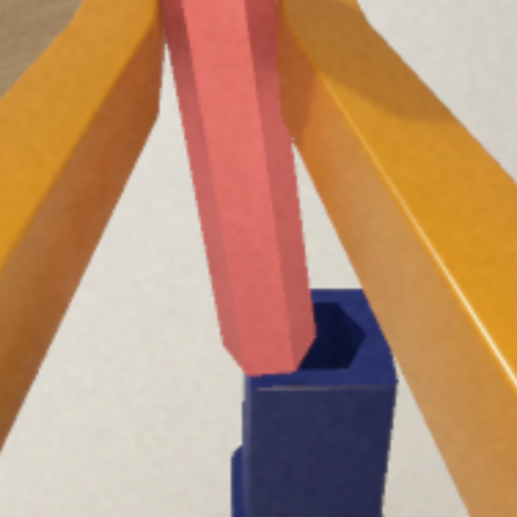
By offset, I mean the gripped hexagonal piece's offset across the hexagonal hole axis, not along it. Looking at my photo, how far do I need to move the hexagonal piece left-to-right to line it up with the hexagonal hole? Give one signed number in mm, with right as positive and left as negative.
+8 mm
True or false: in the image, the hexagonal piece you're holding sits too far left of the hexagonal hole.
True
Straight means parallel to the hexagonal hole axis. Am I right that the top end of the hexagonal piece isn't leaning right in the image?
Yes
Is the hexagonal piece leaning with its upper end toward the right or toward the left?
Its upper end is leaning toward the left.
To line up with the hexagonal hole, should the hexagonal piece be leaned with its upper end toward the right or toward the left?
Its upper end should be leaned toward the right.
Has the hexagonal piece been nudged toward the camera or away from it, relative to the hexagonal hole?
Toward it
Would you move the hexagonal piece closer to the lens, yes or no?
No
